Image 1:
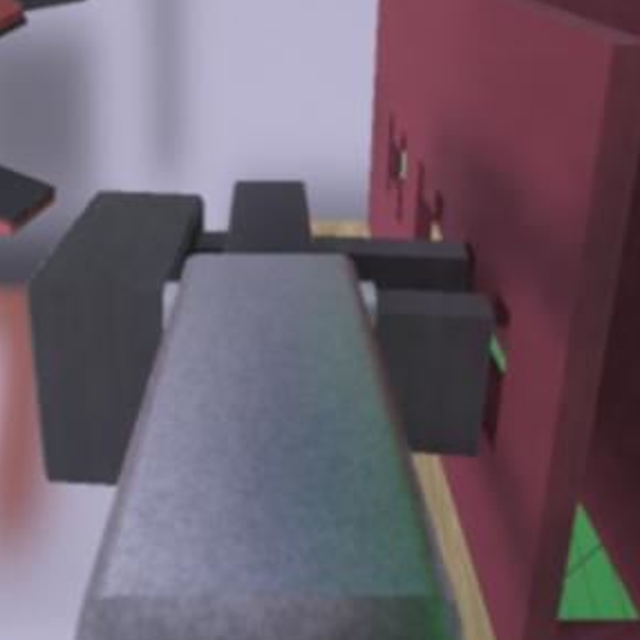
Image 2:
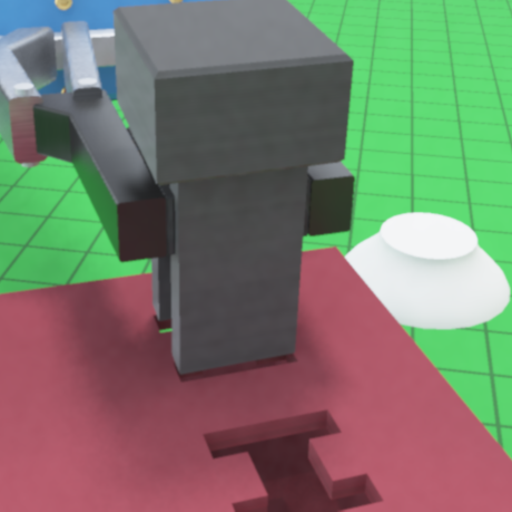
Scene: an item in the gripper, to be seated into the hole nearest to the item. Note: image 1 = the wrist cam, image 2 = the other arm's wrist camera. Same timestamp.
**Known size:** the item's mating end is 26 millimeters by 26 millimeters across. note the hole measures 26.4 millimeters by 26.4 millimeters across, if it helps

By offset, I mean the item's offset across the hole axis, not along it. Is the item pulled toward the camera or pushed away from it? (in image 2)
pushed
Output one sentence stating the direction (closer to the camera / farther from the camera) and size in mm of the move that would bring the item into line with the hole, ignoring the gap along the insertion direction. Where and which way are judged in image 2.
Move it 1 mm closer to the camera.
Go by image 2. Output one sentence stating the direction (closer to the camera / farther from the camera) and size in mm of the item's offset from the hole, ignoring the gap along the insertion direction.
The item is 1 mm farther from the camera.
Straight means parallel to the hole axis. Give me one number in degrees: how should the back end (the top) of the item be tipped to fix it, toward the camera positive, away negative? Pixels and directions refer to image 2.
-4°
